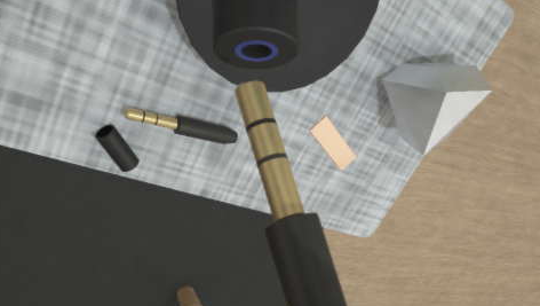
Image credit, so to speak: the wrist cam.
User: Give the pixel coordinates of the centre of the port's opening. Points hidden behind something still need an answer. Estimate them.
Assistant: (256, 51)
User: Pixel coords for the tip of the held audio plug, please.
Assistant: (248, 84)
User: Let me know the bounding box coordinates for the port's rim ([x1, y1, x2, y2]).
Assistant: [241, 43, 272, 58]
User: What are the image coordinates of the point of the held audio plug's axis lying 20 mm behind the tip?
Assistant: (276, 175)
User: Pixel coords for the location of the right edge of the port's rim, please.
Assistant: (272, 51)
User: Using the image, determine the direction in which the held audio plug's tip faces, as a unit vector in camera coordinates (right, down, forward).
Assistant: [-0.30, -0.95, 0.12]
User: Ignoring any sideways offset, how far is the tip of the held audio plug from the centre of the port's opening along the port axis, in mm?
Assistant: 9 mm
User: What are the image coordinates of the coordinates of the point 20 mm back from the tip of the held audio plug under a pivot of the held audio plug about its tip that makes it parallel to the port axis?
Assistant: (251, 180)
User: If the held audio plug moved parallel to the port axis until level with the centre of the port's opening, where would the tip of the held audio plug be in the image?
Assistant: (247, 45)
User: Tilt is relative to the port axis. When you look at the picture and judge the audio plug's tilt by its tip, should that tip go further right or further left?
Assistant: The tip should go further right.
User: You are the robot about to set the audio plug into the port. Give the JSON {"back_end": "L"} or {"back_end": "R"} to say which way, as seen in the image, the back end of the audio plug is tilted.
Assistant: {"back_end": "R"}
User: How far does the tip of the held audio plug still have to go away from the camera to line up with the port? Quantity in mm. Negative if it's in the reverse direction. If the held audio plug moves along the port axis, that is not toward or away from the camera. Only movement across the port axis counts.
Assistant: 3
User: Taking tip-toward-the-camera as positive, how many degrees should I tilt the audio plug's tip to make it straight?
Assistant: 3 degrees
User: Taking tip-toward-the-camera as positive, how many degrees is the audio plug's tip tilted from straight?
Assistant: -3 degrees
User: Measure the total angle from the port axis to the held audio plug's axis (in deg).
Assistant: 15
